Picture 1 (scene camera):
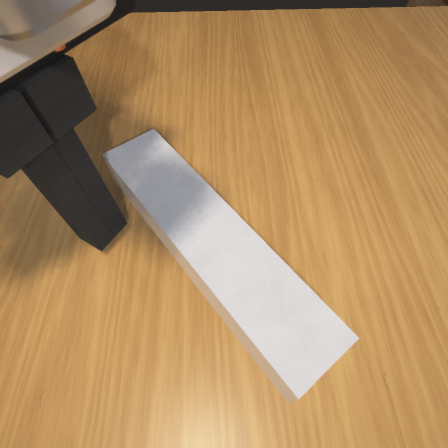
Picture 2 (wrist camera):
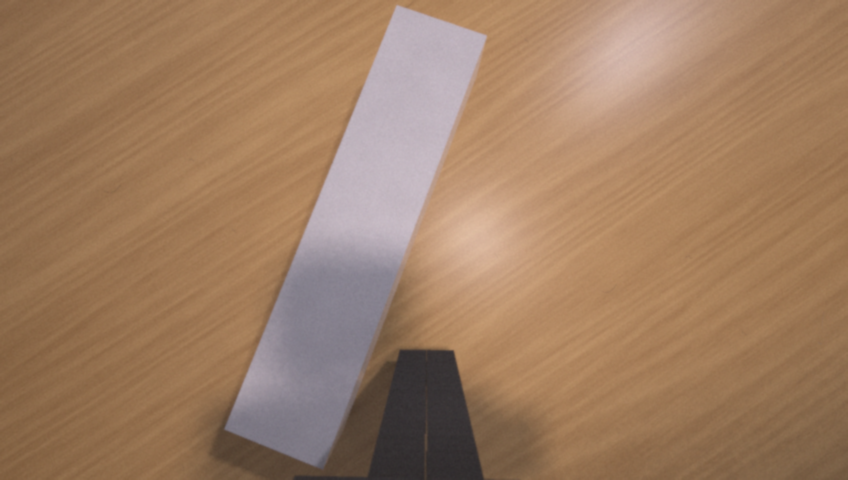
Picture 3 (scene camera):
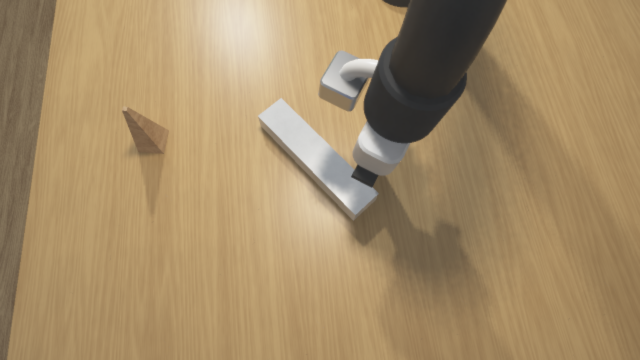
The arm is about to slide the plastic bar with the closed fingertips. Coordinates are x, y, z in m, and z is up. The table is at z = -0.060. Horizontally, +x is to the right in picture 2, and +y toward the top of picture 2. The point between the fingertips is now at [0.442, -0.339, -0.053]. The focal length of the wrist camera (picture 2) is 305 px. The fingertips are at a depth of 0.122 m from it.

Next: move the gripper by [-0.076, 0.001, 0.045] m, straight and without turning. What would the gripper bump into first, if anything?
The plastic bar
